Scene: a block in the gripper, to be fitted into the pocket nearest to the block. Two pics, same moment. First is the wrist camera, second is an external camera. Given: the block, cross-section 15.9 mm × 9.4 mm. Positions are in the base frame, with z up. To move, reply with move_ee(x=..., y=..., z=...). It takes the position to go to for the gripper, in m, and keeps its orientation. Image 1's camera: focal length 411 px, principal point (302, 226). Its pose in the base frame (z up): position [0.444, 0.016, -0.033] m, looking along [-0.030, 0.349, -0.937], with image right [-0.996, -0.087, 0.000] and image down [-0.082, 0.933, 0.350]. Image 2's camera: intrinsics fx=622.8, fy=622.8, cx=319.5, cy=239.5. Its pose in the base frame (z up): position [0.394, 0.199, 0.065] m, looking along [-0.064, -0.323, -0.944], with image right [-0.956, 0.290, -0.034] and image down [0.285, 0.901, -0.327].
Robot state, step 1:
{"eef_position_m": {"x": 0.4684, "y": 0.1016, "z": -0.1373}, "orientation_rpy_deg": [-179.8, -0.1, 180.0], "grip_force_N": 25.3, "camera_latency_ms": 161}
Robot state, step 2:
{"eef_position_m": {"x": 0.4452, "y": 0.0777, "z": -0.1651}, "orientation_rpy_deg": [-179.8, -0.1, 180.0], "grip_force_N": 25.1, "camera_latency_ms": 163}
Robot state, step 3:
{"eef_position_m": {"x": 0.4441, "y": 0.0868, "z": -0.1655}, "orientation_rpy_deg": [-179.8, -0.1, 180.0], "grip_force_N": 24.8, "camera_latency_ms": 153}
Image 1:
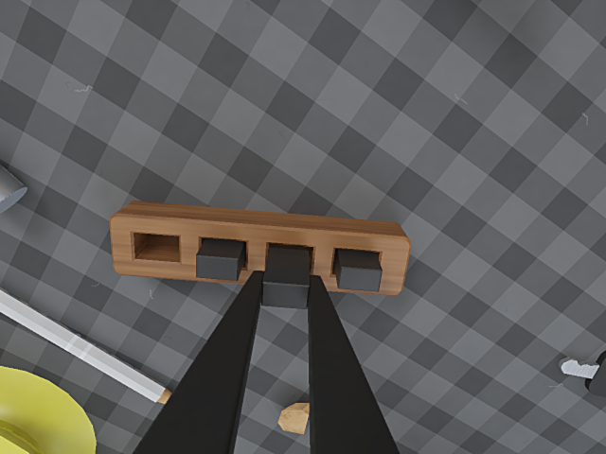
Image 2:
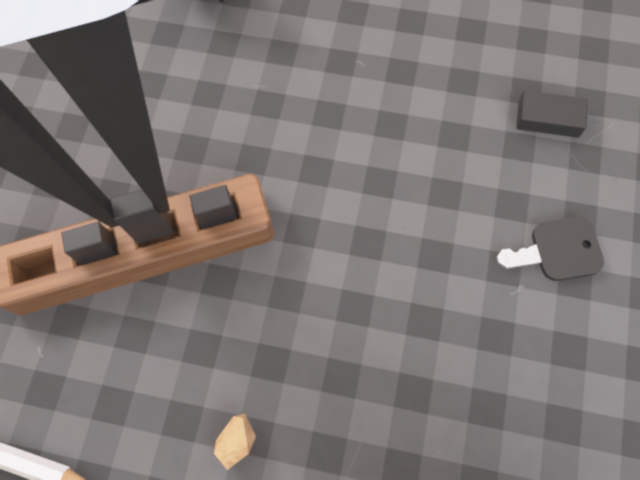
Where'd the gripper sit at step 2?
{"x": 0.4452, "y": 0.0777, "z": -0.1651}
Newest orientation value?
[-179.8, -0.1, 180.0]
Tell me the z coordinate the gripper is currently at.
-0.1655
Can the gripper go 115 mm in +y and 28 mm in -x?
move_ee(x=0.4161, y=0.2018, z=-0.1655)
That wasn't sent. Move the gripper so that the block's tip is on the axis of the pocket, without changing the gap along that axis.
move_ee(x=0.4434, y=0.0869, z=-0.1655)
